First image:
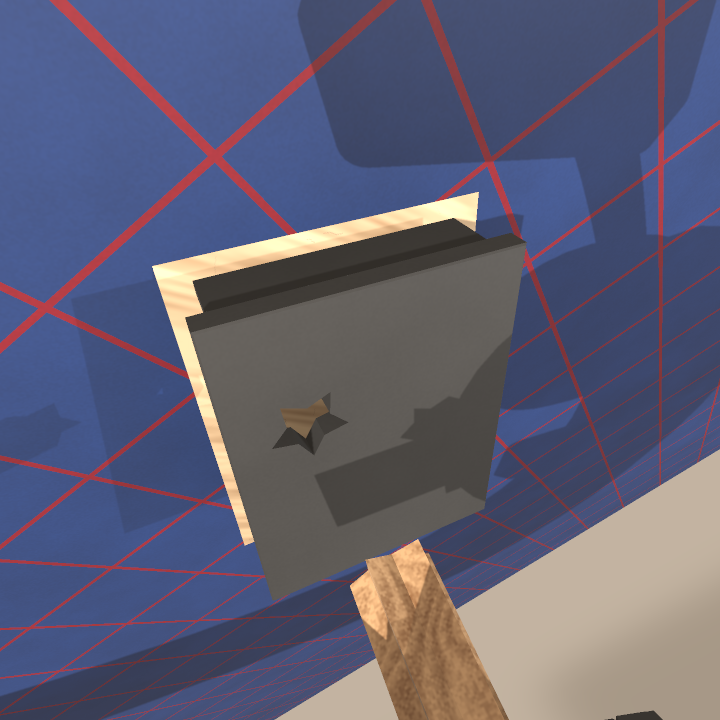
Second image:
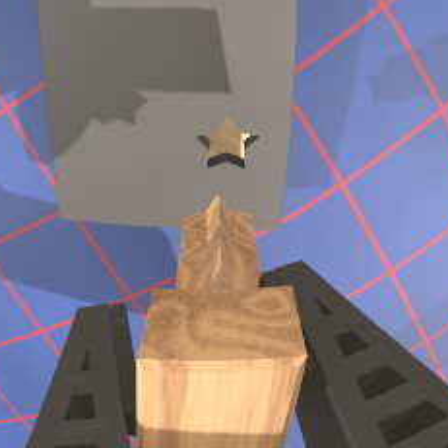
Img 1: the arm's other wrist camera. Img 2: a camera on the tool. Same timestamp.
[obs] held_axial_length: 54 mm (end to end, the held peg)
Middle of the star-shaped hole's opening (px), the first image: (309, 426)
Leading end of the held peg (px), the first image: (390, 564)
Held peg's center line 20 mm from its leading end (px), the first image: (449, 702)
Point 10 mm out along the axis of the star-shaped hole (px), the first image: (326, 459)
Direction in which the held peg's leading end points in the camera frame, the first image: [-0.36, -0.69, 0.62]
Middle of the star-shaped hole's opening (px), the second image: (226, 145)
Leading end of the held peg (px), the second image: (217, 224)
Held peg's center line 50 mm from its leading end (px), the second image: (216, 398)
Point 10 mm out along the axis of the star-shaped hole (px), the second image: (226, 164)
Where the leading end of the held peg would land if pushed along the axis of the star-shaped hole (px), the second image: (221, 145)
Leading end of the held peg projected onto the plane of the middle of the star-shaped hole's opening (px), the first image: (315, 424)

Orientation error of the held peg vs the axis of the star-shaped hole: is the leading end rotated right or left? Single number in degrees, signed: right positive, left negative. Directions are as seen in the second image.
-3

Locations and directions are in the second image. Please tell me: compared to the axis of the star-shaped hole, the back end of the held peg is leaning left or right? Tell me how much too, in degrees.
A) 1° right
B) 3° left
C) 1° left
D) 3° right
D

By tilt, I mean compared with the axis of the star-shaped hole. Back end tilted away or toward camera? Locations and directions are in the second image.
toward
